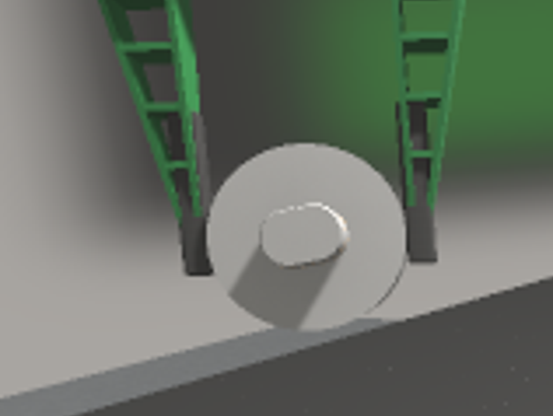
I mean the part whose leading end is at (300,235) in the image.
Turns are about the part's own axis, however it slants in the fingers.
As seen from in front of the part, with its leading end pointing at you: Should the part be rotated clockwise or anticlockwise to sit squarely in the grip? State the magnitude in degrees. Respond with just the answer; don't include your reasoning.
Clockwise, 8 degrees

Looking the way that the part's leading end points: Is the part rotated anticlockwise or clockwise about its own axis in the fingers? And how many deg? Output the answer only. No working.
Clockwise, 8 degrees

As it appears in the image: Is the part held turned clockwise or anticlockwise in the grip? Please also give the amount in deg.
Anticlockwise, 8 degrees

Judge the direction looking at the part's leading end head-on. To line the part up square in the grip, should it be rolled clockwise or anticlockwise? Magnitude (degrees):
Clockwise, 8 degrees
